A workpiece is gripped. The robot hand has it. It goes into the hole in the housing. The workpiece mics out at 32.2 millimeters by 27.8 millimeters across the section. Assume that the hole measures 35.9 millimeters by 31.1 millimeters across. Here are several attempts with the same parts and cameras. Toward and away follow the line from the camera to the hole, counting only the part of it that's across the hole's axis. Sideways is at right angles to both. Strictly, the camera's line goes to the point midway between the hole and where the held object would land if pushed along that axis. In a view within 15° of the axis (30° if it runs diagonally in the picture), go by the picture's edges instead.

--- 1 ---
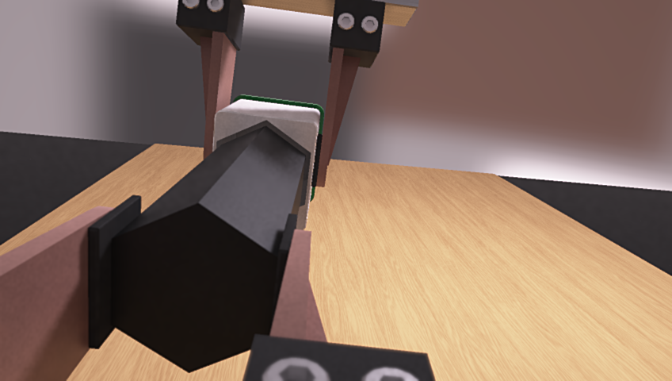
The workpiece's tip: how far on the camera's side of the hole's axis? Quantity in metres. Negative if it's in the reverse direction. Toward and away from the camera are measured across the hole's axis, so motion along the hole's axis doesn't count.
0.0000
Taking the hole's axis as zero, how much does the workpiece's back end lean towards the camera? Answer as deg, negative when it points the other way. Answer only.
0.0
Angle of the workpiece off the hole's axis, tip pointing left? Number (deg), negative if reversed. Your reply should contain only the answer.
0.0
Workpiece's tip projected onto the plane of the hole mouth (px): (261, 173)
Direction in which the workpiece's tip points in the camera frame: [-0.01, -0.27, 0.96]

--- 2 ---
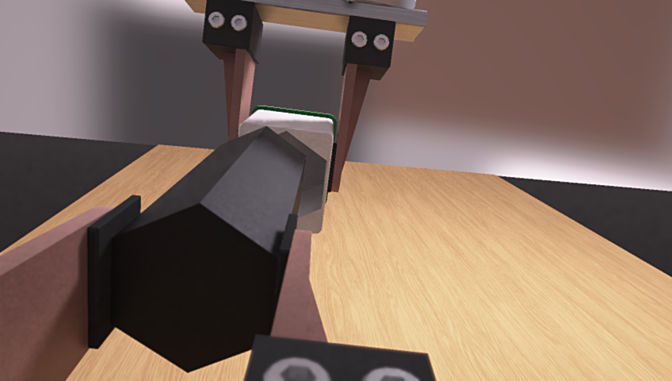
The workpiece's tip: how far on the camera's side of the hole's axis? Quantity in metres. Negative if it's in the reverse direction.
+0.0026
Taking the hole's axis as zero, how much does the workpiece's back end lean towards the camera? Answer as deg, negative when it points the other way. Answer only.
0.0
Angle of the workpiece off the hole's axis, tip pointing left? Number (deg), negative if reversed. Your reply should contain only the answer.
0.0
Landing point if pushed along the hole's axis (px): (266, 165)
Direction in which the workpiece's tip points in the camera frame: [-0.01, -0.27, 0.96]

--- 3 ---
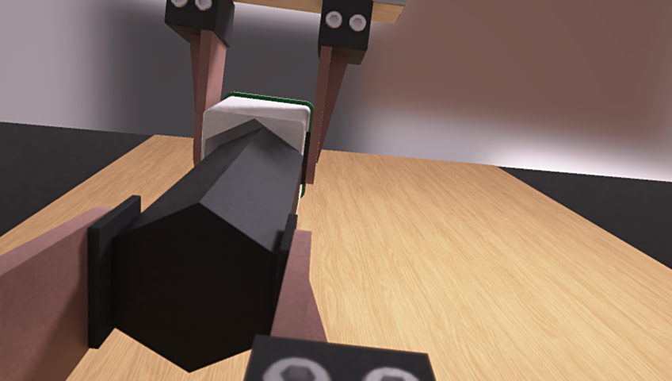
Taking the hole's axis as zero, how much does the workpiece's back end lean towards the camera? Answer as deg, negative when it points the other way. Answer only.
+1.5
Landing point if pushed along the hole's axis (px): (260, 172)
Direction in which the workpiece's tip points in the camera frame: [-0.02, -0.27, 0.96]

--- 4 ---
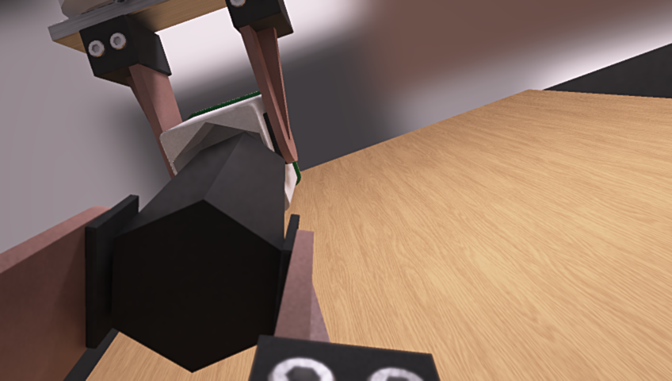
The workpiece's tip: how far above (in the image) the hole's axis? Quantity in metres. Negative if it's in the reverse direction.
-0.0016
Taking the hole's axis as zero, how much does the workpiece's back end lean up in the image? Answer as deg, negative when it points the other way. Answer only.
+1.5
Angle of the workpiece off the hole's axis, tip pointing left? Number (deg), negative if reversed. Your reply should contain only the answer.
+5.1
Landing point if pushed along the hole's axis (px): (242, 177)
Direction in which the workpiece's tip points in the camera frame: [-0.10, -0.25, 0.96]

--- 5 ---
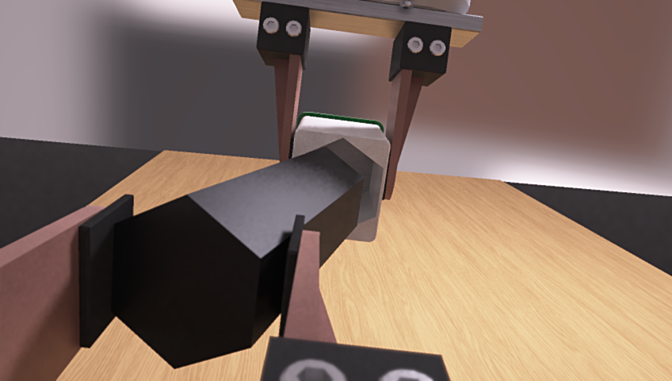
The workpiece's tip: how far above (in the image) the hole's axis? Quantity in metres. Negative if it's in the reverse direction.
+0.0008
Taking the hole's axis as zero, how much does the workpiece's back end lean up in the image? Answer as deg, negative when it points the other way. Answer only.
+4.5
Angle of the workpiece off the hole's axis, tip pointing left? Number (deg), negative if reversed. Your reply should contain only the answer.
-14.9
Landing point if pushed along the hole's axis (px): (320, 185)
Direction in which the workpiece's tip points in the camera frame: [0.25, -0.18, 0.95]

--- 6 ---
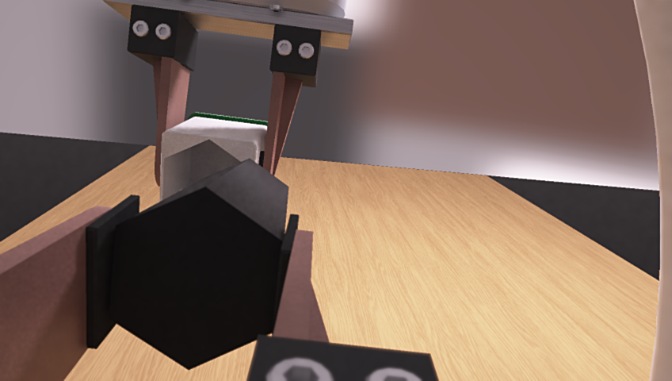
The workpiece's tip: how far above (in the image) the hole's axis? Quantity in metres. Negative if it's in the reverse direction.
-0.0024
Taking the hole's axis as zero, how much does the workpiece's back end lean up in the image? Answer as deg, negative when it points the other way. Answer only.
+8.8
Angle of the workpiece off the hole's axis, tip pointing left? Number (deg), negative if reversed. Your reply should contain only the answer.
+4.5
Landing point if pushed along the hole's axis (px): (251, 194)
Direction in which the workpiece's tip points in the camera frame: [-0.08, -0.12, 0.99]
